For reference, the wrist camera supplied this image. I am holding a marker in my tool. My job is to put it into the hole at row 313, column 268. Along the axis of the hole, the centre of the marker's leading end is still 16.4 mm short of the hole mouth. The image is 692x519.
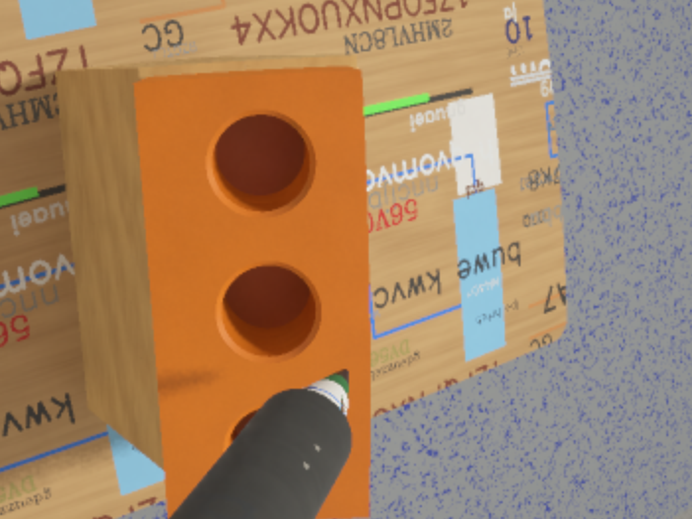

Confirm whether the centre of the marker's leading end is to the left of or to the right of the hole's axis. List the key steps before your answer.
Leading end at (344, 372), hole at (268, 313)
Gap along the axis ≈ 16.4 mm
Pushed straight in, it lands at (338, 349)
Its miss has a component of 63.6 px to the right
Scale that way ≈ 4.34 px/mm
Offset = 63.6 / 4.34 = 14.7 mm
Answer: right
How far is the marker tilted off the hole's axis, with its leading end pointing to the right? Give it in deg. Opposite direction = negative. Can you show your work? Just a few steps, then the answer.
Leading end at (344, 372)
50 mm back along its center line: (277, 472)
If it were straight, that would be at (368, 470)
The difference has a component of 90.2 px to the left
At about 5.87 px/mm, that's 90.2 / 5.87 = 15.4 mm
Its rear end leans asin(15.4 / 50) = 18° that way, so its leading end points to the right
Answer: 18
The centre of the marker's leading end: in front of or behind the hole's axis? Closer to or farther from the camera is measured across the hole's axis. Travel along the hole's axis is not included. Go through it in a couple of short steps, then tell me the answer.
Leading end at (344, 372), hole at (268, 313)
Gap along the axis ≈ 16.4 mm
Pushed straight in, it lands at (338, 349)
Its miss has a component of 47.0 px away from the viewer
Scale that way ≈ 4.18 px/mm
Offset = 47.0 / 4.18 = 11.2 mm
Answer: behind
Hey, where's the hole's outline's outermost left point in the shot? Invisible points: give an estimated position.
(221, 320)
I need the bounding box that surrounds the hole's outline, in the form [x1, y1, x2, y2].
[221, 266, 315, 358]
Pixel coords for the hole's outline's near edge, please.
(260, 267)
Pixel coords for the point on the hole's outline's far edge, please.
(276, 357)
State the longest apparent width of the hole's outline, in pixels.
95 px
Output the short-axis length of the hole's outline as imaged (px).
91 px
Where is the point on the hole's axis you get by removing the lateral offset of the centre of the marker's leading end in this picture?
(269, 334)
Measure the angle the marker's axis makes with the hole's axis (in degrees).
18°
